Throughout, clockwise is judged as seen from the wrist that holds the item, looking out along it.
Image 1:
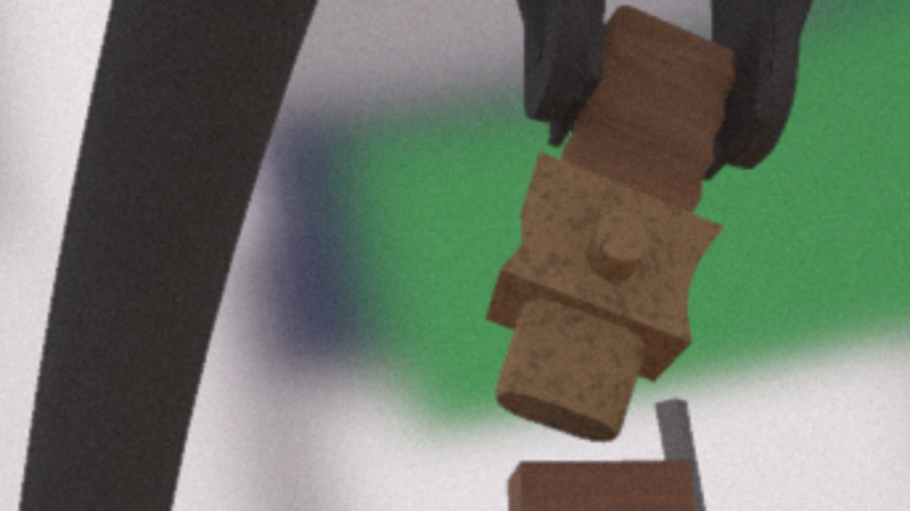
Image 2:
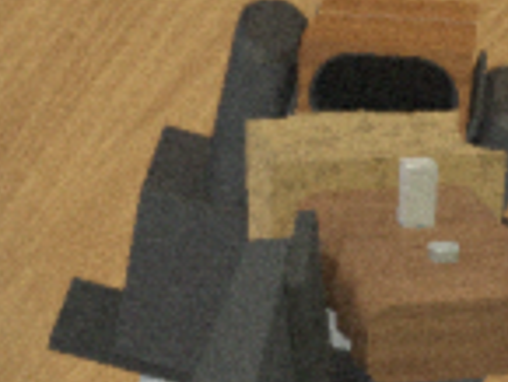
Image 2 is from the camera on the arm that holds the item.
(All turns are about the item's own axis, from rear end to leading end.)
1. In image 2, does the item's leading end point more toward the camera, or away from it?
away
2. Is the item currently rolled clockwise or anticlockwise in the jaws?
clockwise
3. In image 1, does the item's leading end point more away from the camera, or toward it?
toward
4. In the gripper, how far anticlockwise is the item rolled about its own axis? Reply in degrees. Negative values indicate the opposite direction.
-7
